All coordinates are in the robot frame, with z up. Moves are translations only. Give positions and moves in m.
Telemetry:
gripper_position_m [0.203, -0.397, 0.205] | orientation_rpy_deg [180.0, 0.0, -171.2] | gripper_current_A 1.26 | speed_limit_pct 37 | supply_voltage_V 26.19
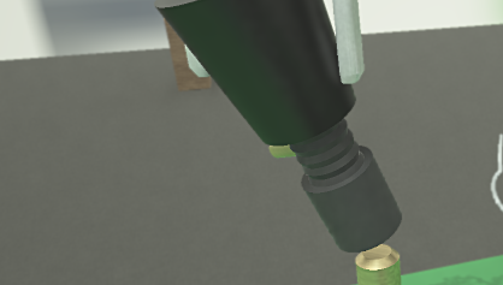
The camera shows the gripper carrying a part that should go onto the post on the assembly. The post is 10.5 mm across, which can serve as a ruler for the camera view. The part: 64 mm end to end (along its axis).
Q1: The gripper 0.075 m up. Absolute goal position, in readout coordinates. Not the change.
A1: [0.203, -0.397, 0.280]
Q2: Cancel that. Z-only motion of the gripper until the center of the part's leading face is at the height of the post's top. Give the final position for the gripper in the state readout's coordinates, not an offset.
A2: [0.203, -0.397, 0.199]
